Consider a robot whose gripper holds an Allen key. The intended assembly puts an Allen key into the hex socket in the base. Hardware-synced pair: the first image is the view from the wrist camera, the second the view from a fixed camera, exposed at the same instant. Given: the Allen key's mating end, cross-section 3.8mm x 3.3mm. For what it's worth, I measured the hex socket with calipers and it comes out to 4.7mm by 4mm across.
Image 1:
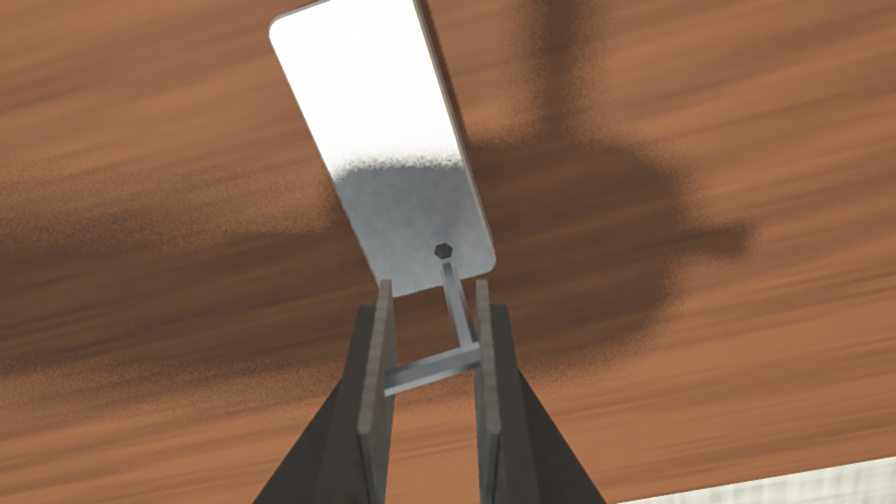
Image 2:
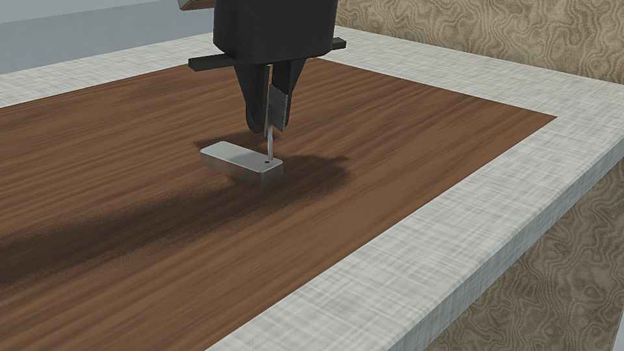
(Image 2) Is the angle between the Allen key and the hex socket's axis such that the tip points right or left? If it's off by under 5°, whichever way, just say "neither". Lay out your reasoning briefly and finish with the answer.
Tip at (270, 160)
30 mm back along its center line: (269, 121)
If it were straight, that would be at (271, 123)
The difference has a component of 1.6 px left
At about 1.32 px/mm, that's 1.6 / 1.32 = 1.2 mm
Its back end leans asin(1.2 / 30) = 2° that way, so its tip points right
So: neither

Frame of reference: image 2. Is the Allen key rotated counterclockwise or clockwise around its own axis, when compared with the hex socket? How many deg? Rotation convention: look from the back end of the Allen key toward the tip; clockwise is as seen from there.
1° clockwise

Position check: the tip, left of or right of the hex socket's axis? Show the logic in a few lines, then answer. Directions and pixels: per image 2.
Tip at (270, 160), hex socket at (267, 162)
Gap along the axis ≈ 2.6 mm
Pushed straight in, it lands at (270, 163)
Its miss has a component of 3.5 px right
Scale that way ≈ 1.29 px/mm
Offset = 3.5 / 1.29 = 2.7 mm
So: right

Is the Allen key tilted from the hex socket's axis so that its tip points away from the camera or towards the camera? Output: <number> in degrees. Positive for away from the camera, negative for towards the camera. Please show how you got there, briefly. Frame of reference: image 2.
If it were straight, the Allen key would be seen about 67° from end-on
It's seen about 78° from end-on
Its back end leans 78 - 67 = 11° away from the camera, so its tip points towards the camera
So: -11
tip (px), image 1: (448, 269)
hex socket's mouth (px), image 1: (443, 251)
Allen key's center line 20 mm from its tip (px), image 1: (456, 303)
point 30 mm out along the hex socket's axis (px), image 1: (443, 329)
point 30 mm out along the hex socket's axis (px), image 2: (267, 125)
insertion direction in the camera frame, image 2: [-0.04, 0.91, 0.42]
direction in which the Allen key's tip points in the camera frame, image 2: [0.01, 0.97, 0.23]
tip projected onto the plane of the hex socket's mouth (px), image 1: (448, 263)
